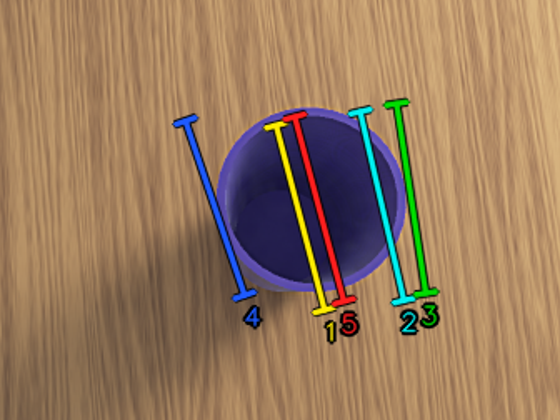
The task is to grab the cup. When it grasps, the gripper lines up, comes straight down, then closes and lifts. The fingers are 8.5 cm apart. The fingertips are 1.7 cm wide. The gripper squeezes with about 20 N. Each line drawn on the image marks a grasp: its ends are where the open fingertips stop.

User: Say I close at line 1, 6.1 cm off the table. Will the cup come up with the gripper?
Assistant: Yes.
